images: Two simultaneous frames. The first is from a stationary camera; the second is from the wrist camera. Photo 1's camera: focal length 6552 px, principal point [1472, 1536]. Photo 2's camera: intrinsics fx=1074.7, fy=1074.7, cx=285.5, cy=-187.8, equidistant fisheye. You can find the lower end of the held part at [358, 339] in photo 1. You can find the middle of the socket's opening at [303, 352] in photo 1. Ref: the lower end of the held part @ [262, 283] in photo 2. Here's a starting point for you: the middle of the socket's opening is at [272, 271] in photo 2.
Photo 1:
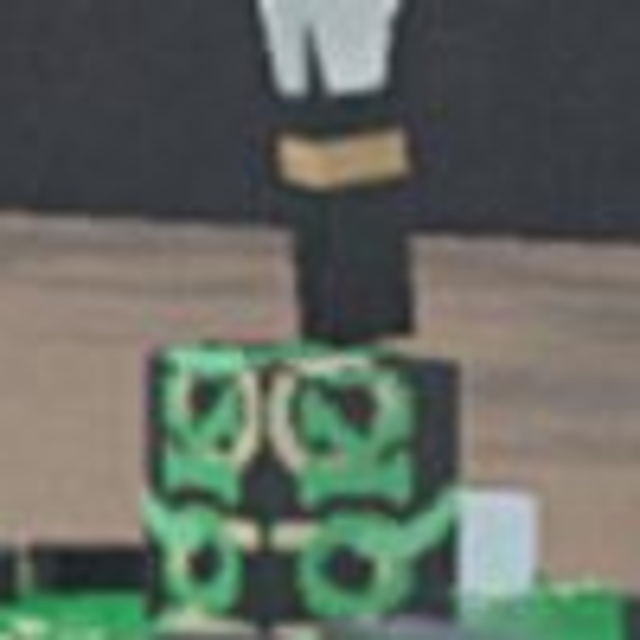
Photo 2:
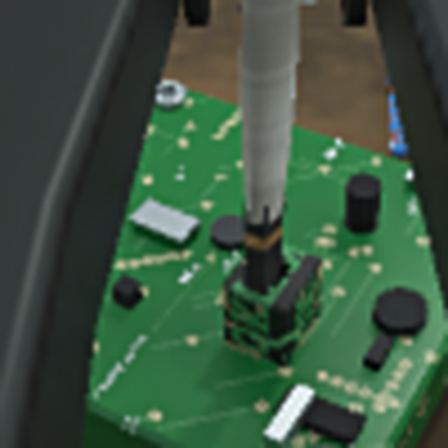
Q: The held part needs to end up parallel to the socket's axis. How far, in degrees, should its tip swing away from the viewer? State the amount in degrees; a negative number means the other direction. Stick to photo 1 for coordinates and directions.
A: -7

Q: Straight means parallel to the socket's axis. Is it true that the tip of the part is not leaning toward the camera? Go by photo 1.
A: Yes

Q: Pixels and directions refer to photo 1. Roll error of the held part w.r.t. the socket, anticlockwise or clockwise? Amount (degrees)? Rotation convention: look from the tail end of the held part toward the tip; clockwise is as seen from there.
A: Can't tell exactly from this view: probably between 25° clockwise and 5° anticlockwise. A closer look or another angle would help.

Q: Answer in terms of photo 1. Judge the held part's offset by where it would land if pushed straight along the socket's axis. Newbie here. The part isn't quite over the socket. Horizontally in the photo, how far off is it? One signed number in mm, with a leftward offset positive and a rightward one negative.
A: -2.4 mm

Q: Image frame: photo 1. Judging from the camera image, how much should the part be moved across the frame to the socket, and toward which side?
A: 2.4 mm toward the left

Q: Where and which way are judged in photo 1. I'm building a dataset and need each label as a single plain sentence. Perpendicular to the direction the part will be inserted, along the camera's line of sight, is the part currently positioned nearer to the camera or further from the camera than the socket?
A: It is positioned further from the camera.

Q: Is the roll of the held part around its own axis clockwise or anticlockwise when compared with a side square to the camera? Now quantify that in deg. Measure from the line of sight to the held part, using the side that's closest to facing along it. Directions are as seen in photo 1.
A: Hard to tell from this view: probably between 22° anticlockwise and 52° anticlockwise. I'd look again from closer, or from another side.

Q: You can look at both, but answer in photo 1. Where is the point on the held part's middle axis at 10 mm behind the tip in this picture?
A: [339, 111]

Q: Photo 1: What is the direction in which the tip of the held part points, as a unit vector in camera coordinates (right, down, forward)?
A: [0.02, 0.92, 0.38]

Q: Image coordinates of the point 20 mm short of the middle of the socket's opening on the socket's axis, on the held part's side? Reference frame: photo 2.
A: [274, 159]

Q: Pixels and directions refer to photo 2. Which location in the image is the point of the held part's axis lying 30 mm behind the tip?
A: [268, 81]

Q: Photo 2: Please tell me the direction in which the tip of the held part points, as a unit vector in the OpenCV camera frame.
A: [-0.03, 0.97, 0.25]

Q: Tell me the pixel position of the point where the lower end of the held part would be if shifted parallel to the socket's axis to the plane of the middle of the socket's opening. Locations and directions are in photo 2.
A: [262, 285]

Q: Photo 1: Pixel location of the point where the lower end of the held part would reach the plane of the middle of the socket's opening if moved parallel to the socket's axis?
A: [358, 351]
